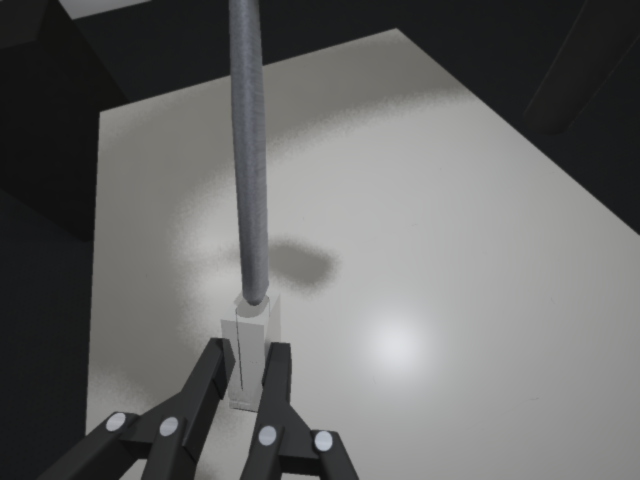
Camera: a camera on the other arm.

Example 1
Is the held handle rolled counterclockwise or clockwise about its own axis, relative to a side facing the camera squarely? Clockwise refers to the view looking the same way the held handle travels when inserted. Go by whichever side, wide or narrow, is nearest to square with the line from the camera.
Clockwise

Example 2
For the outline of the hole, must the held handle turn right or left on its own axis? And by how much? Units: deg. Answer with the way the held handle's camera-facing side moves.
0 degrees

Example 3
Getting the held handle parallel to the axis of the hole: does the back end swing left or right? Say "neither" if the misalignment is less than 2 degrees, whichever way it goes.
neither

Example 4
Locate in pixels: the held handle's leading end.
[256, 299]

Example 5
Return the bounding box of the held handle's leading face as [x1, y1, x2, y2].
[248, 293, 264, 305]

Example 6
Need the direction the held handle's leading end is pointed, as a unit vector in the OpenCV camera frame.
[-0.05, 0.92, 0.38]

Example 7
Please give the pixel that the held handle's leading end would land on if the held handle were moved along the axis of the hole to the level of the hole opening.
[256, 304]

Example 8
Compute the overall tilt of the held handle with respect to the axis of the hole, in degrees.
0
